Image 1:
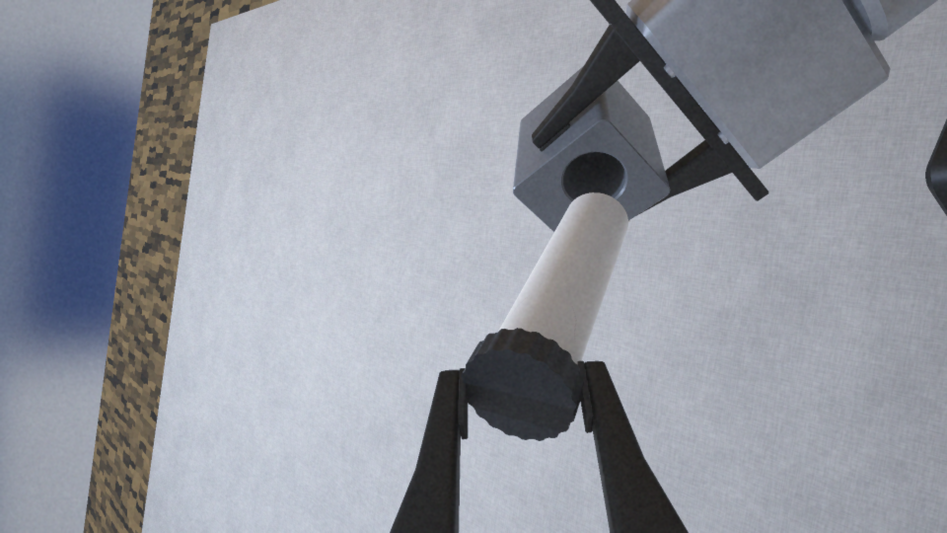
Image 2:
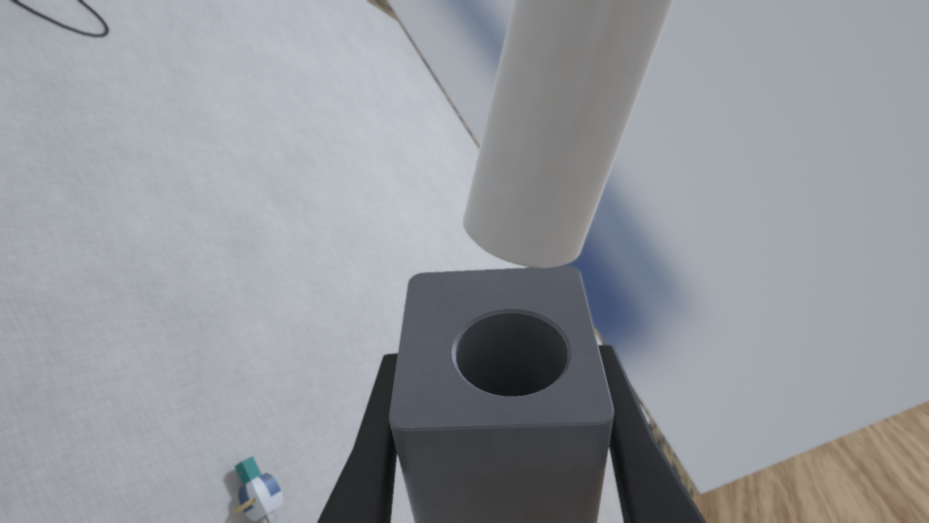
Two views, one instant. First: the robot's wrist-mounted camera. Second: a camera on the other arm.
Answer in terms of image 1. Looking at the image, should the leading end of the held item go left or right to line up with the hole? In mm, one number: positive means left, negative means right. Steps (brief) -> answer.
Tip at (597, 220), hole at (594, 180)
Gap along the axis ≈ 29.6 mm
Pushed straight in, it lands at (592, 175)
Its miss has a component of 0.8 px left
Scale that way ≈ 2.67 px/mm
Offset = 0.8 / 2.67 = 0.3 mm
Final answer: -0.3
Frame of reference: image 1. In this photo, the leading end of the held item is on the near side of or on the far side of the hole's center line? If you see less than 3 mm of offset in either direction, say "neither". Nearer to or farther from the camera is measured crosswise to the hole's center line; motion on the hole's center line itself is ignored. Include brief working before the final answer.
Image 1: tip at (597, 220), hole at (594, 180)
Image 2: tip at (520, 237), hole at (510, 349)
Let g be the gap along the axis, d the offset away from image 1's camera, and s the offset to the right in image 1
s ≈ -0.3 mm
In image 1 it looks 13.5 mm out along the axis: 0.52 g + 0.85 d = 13.5
In image 2 it looks 2.2 mm across the axis (right is positive): -0.85 d - 0.52 s = 2.2
Solving: g = 29.9 mm, d = -2.4 mm
Final answer: neither
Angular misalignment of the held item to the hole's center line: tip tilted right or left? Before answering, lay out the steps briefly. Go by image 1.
Tip at (597, 220)
50 mm back along its center line: (560, 301)
If it were straight, that would be at (607, 325)
The difference has a component of 43.8 px left
At about 3.69 px/mm, that's 43.8 / 3.69 = 11.9 mm
Its rear end leans asin(11.9 / 50) = 14° that way, so its tip points right
Final answer: Right
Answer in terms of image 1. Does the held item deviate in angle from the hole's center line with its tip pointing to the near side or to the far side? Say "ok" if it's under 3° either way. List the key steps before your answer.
Tip at (597, 220)
50 mm back along its center line: (560, 301)
If it were straight, that would be at (607, 325)
The difference has a component of 21.9 px to the near side
At about 2.6 px/mm, that's 21.9 / 2.6 = 8.4 mm
Its rear end leans asin(8.4 / 50) = 10° that way, so its tip points to the far side
Final answer: Far side
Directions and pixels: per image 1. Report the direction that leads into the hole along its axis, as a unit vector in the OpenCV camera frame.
[0.11, -0.64, 0.76]
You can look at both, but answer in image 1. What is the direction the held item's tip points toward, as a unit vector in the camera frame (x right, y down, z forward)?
[0.37, -0.51, 0.78]
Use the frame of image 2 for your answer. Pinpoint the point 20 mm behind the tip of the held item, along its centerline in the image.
(552, 129)
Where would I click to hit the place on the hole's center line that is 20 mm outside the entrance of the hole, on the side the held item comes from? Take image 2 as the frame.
(509, 276)
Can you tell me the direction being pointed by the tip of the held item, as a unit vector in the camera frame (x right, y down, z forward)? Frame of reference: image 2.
[-0.21, 0.83, 0.51]
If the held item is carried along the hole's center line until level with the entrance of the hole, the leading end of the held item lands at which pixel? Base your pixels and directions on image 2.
(521, 352)
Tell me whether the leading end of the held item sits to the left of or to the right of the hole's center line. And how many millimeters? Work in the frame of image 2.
2.2 mm right
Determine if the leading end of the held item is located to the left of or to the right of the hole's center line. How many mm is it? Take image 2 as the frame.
2.2 mm right
